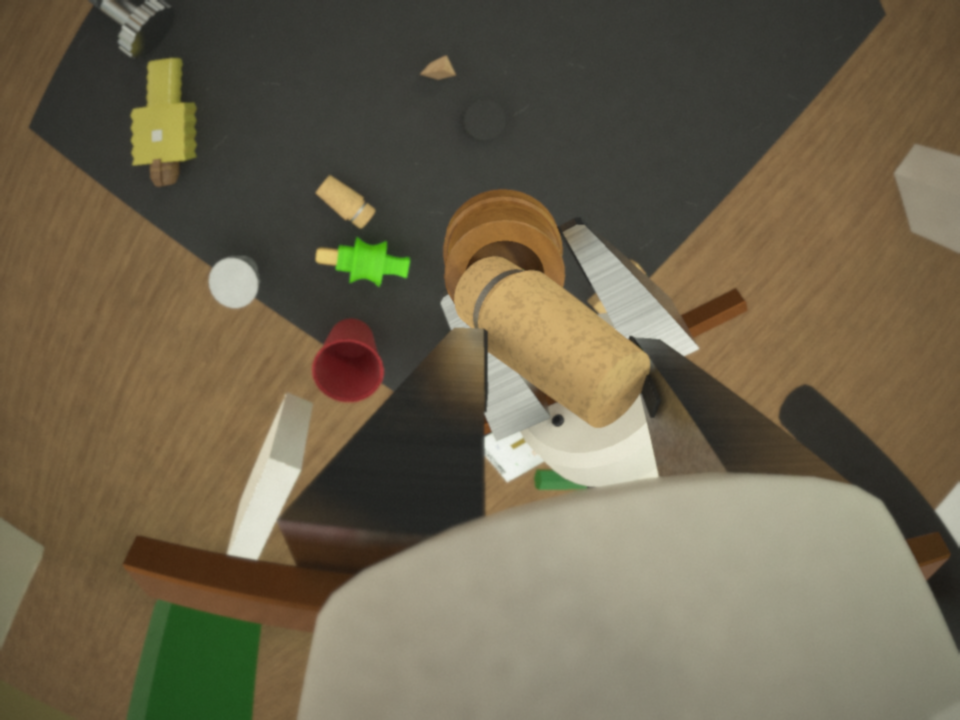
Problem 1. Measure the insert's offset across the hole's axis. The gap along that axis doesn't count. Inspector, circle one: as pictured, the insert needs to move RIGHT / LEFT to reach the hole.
Right

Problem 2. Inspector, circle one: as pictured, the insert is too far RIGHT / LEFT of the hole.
Left

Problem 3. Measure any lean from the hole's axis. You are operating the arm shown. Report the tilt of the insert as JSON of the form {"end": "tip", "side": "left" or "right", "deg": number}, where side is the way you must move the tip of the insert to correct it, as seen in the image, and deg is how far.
{"end": "tip", "side": "right", "deg": 34.5}

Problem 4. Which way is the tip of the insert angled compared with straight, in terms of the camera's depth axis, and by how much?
Toward the camera, 4.0°

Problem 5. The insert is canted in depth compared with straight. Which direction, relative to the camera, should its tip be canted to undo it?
Away from the camera

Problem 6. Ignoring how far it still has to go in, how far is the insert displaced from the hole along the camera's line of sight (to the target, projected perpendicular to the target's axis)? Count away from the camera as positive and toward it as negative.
+0.8 mm

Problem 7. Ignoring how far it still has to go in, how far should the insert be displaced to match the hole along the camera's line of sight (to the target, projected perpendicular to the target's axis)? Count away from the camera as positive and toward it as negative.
-0.8 mm
